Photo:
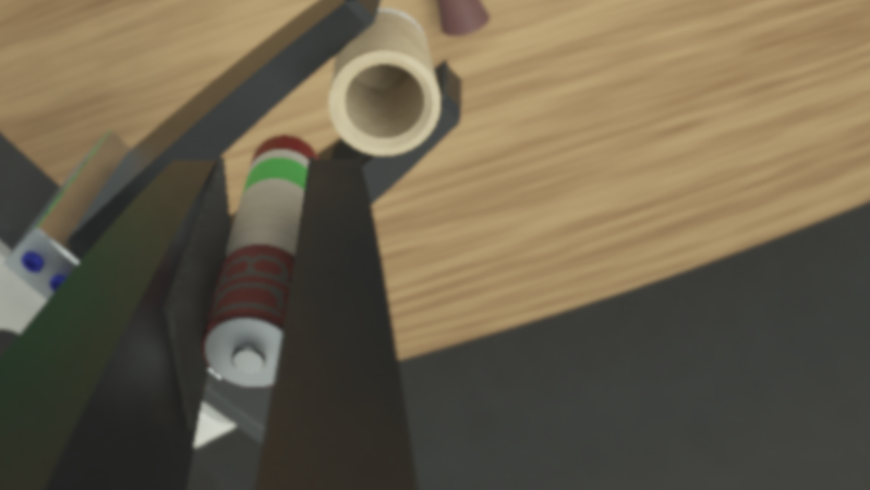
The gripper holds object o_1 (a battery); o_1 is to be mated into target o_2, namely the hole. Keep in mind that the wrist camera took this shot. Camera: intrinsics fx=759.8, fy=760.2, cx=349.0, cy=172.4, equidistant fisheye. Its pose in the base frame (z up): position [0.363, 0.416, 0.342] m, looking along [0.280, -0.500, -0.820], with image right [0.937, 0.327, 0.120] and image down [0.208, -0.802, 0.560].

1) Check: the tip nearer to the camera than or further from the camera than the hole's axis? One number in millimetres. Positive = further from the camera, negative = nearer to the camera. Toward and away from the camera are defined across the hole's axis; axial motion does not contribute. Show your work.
Tip at (285, 164), hole at (384, 104)
Gap along the axis ≈ 10.0 mm
Pushed straight in, it lands at (292, 138)
Its miss has a component of 44.7 px further from the camera
Scale that way ≈ 5.67 px/mm
Offset = 44.7 / 5.67 = 7.9 mm
Final answer: +7.9

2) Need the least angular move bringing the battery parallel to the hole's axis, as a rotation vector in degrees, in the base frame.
[-1, -1, 0]

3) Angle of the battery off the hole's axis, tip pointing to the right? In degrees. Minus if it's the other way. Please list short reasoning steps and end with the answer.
Tip at (285, 164)
30 mm back along its center line: (263, 277)
If it were straight, that would be at (260, 271)
The difference has a component of 3.8 px to the right
At about 8.34 px/mm, that's 3.8 / 8.34 = 0.5 mm
Its back end leans asin(0.5 / 30) = 1° that way, so its tip points to the left
Final answer: -1

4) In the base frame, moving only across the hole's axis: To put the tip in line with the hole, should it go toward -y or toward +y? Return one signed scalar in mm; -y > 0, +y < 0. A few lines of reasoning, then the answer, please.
Move to the right ≈ 14.4 mm, along [0.96, 0.23, 0.16]
Move further from the camera ≈ -7.9 mm, along [0.21, -0.97, 0.13]
y: 14.4 × 0.23 + -7.9 × -0.97 = 11.0 mm
Final answer: -11.0

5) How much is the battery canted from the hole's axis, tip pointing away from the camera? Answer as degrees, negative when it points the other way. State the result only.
-2

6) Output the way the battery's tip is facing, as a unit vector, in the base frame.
[0.17, -0.07, -0.98]

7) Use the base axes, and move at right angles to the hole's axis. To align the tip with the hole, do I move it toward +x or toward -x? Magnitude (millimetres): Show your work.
Move to the right ≈ 14.4 mm, along [0.96, 0.23, 0.16]
Move further from the camera ≈ -7.9 mm, along [0.21, -0.97, 0.13]
x: 14.4 × 0.96 + -7.9 × 0.21 = 12.2 mm
Final answer: +x, 12.2 mm

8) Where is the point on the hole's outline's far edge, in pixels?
(379, 141)

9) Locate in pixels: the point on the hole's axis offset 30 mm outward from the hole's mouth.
(388, 188)

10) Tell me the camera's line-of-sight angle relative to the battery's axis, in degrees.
27 degrees

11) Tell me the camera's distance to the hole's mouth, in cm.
12.3 cm

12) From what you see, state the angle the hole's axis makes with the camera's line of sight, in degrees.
21 degrees
